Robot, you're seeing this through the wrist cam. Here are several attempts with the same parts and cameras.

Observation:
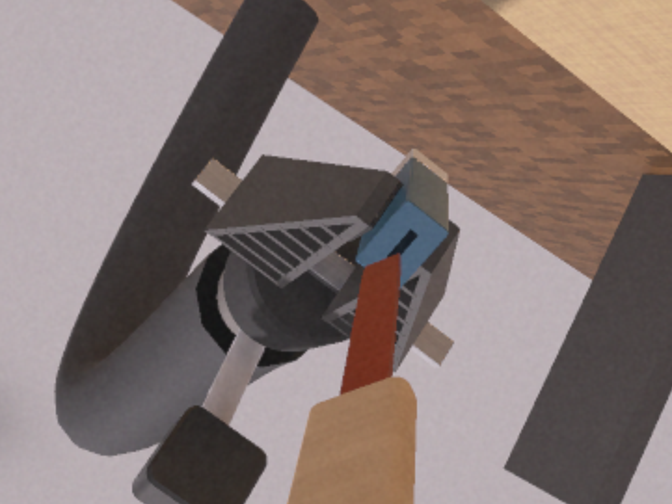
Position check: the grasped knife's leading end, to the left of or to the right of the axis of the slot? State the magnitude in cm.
left, 0.45 cm

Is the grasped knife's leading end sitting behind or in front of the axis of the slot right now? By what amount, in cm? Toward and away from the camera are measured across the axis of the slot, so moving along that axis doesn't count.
in front, 0.28 cm

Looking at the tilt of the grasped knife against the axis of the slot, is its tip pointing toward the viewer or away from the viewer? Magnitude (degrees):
away, 1.1 degrees

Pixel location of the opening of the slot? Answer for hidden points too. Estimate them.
(402, 246)

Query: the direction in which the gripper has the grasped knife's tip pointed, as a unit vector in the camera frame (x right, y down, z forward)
[0.06, -0.30, 0.95]

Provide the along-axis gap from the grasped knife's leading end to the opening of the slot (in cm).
1.99 cm

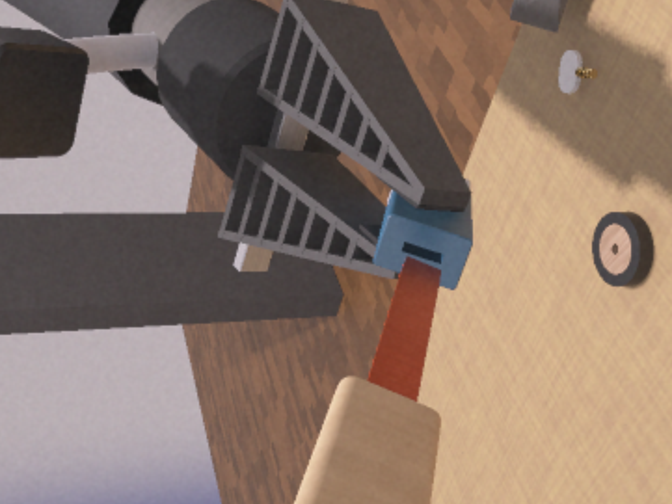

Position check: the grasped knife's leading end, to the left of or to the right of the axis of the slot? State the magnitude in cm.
right, 0.05 cm

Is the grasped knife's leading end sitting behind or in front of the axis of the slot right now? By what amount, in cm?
in front, 0.01 cm

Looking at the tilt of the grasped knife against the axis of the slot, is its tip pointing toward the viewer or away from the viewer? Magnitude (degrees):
away, 0.7 degrees

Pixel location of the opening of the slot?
(422, 252)

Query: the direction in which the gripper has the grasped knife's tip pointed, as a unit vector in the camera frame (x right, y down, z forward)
[0.13, -0.30, 0.95]

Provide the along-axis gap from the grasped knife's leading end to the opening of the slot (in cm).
0.84 cm

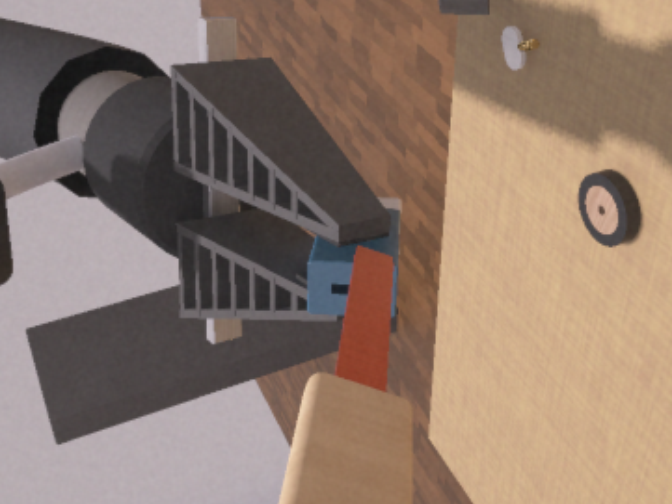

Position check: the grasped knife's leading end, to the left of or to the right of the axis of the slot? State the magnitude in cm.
right, 0.46 cm

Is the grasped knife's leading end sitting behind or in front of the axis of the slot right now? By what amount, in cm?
in front, 1.20 cm

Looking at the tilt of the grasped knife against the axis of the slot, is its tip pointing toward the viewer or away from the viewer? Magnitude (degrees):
0.0 degrees

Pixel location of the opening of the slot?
(352, 289)

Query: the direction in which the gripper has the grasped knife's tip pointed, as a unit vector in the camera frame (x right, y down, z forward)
[0.04, -0.32, 0.95]

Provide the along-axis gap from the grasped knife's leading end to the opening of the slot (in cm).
0.13 cm

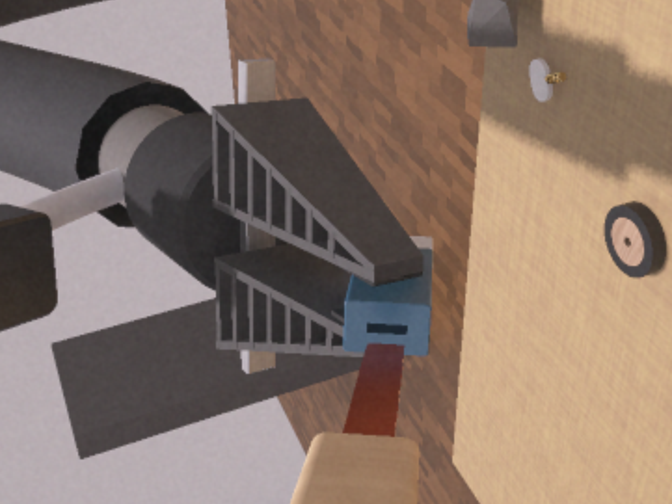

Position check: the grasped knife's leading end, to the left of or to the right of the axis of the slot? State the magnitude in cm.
right, 0.04 cm

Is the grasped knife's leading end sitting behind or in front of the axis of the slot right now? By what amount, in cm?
behind, 0.02 cm

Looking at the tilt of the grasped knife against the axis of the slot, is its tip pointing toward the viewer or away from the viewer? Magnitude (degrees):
away, 10.4 degrees

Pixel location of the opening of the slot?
(386, 328)

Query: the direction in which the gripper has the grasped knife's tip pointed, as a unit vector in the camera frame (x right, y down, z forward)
[0.06, -0.12, 0.99]

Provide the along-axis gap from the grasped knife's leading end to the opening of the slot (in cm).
0.99 cm

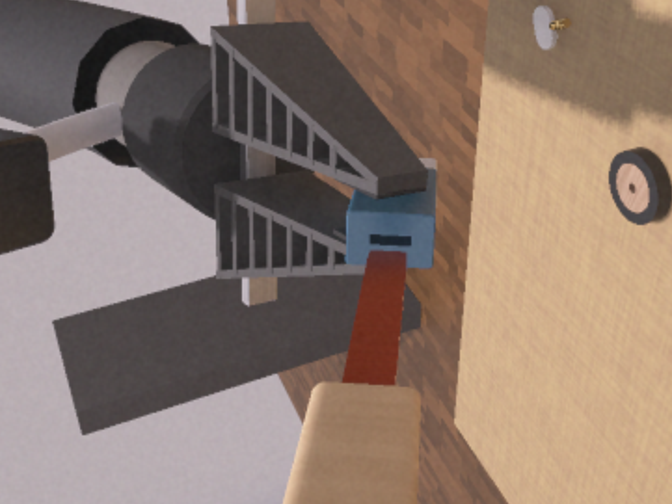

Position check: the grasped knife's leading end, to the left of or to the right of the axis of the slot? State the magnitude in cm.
0.00 cm

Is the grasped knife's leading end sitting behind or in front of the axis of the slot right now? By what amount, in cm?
0.00 cm

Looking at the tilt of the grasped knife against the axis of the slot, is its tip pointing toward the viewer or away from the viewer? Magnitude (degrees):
0.0 degrees

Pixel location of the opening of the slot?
(390, 240)

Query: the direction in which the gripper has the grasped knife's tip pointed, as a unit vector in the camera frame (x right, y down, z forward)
[0.07, -0.32, 0.95]

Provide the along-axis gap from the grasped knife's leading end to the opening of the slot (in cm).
0.90 cm

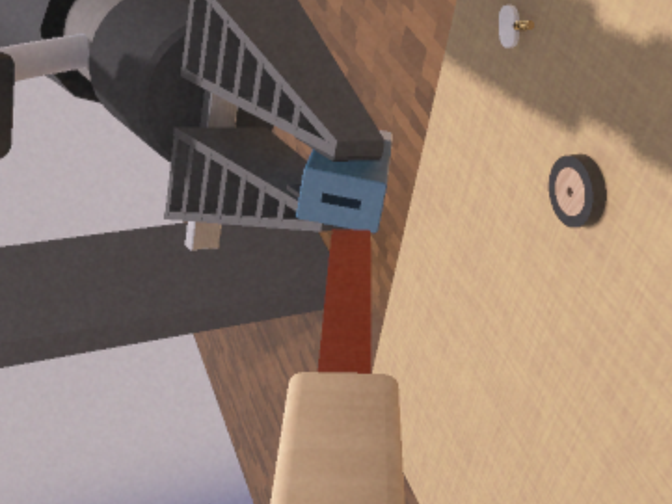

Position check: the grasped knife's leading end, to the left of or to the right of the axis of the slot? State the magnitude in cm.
right, 0.45 cm

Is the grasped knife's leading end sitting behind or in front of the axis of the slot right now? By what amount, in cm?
in front, 0.10 cm

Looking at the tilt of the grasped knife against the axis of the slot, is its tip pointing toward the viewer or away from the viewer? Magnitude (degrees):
toward, 1.2 degrees

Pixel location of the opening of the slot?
(341, 201)

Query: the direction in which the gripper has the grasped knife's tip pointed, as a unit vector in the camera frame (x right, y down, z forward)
[-0.01, -0.36, 0.93]

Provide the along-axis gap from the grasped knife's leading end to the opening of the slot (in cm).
2.39 cm

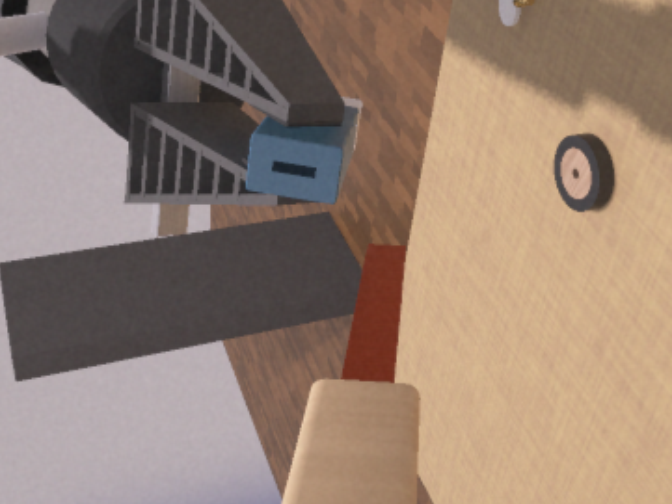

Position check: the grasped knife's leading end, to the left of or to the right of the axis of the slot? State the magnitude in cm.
right, 2.90 cm

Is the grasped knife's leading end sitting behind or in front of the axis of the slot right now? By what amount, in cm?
behind, 1.18 cm

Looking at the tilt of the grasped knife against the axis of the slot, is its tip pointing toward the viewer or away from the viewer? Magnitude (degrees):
toward, 0.2 degrees

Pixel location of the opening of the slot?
(293, 169)

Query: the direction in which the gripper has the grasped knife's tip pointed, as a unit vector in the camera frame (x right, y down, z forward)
[0.06, -0.33, 0.94]

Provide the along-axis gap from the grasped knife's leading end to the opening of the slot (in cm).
0.14 cm

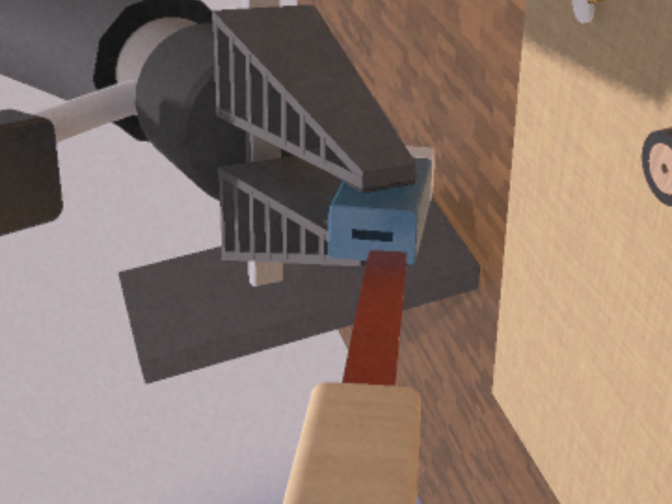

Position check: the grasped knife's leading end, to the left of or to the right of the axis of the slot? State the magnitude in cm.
right, 0.55 cm

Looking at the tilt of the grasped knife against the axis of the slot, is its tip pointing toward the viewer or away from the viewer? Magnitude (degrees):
away, 3.8 degrees

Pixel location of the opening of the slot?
(372, 235)

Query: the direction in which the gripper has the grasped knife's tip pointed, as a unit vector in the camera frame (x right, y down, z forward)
[0.07, -0.32, 0.95]

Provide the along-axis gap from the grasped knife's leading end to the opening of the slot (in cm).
0.80 cm
